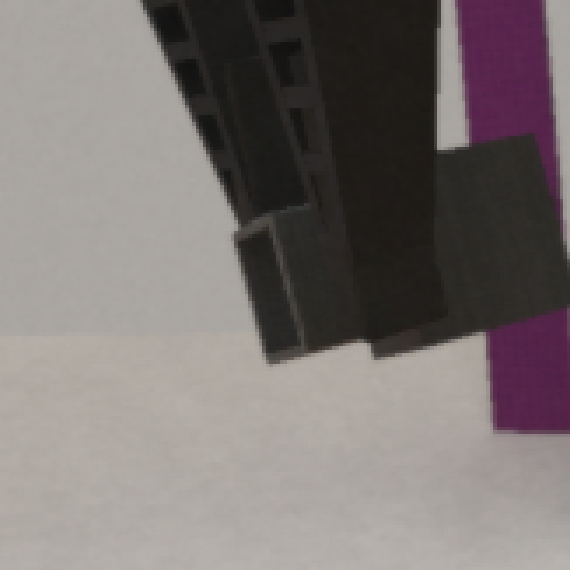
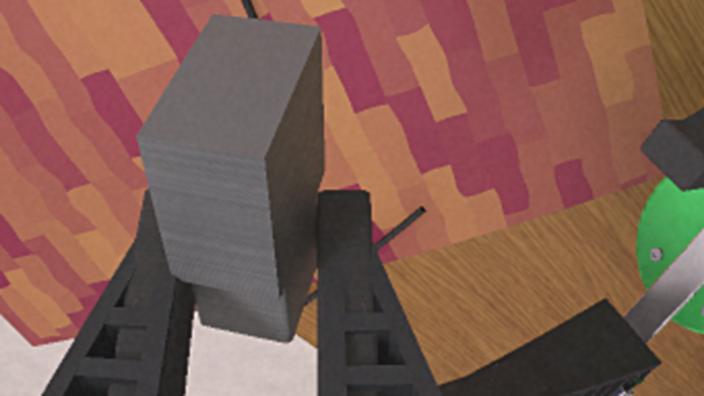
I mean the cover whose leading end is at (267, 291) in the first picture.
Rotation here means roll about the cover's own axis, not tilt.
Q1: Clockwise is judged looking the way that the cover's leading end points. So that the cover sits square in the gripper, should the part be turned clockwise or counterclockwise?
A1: Counterclockwise
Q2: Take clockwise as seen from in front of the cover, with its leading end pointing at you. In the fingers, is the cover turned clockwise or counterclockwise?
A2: Counterclockwise
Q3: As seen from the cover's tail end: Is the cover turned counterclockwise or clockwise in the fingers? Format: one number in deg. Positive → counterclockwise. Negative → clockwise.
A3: -14
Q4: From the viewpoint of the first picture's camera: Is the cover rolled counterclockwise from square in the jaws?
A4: Yes
